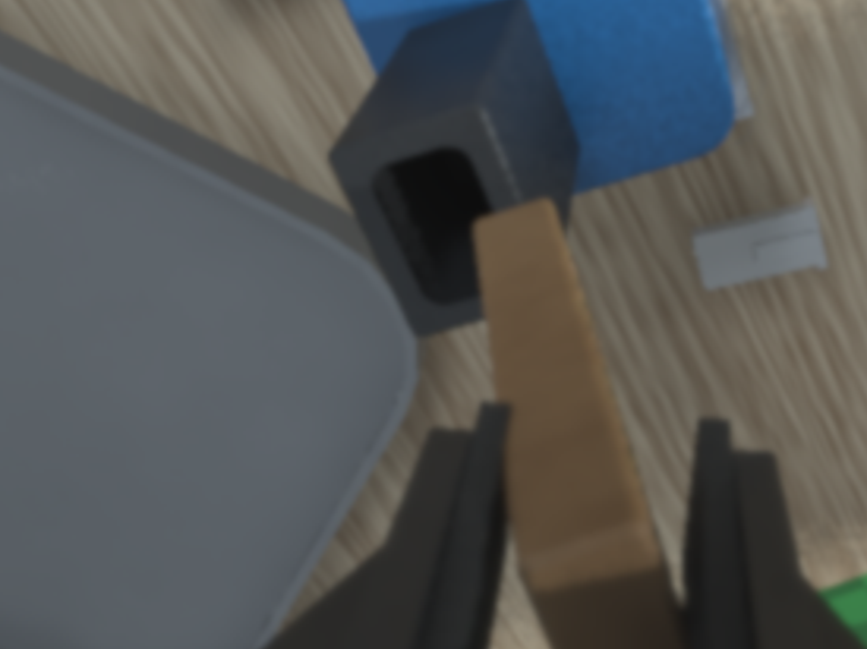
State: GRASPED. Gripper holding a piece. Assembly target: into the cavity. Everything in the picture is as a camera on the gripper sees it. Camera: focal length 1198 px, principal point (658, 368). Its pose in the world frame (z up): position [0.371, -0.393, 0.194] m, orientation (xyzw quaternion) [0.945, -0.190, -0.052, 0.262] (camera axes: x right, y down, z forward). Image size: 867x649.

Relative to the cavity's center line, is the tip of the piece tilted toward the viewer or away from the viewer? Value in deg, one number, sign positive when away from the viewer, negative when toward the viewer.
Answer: 6.4
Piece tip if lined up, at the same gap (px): (427, 279)
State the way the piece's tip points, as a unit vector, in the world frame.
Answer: [-0.19, 0.02, -0.98]
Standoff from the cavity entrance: 12 mm
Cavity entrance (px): (445, 228)
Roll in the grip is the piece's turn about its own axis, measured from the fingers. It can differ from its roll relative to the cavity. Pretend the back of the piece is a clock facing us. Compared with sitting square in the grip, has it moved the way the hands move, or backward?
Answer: It has moved backward, 20.9°.
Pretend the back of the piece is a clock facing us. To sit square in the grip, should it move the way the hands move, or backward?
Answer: It should move the way the hands move, 20.9°.
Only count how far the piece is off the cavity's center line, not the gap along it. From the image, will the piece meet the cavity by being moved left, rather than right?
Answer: Yes
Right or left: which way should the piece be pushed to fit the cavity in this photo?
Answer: It should be pushed to the left.
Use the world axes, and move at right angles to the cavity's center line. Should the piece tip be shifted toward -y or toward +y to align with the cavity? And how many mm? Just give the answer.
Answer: +y, 3 mm
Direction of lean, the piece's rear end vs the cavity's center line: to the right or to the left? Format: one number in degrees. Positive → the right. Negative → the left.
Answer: 8.7
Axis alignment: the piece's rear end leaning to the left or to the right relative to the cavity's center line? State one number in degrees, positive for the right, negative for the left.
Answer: 8.7
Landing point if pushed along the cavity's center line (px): (543, 221)
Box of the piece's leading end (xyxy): [478, 201, 585, 336]
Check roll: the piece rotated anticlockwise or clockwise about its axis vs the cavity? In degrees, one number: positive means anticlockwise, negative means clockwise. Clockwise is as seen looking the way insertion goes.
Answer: -2.2
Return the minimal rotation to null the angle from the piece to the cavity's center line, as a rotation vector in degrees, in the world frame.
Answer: [-1, -11, 0]
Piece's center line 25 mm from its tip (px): (560, 389)
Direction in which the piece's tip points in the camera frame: [-0.18, -0.46, 0.87]
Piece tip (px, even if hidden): (533, 271)
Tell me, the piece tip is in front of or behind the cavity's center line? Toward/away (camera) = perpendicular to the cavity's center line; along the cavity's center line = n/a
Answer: In front
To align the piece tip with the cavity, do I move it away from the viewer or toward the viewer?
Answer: Away
